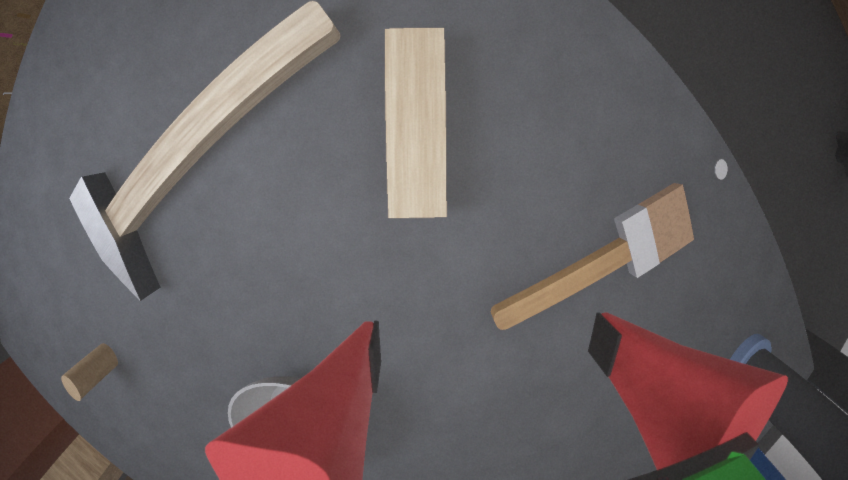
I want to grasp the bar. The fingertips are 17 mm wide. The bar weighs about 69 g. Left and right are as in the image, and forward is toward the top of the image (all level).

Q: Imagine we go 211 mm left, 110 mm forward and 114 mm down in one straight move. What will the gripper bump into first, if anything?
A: Nothing
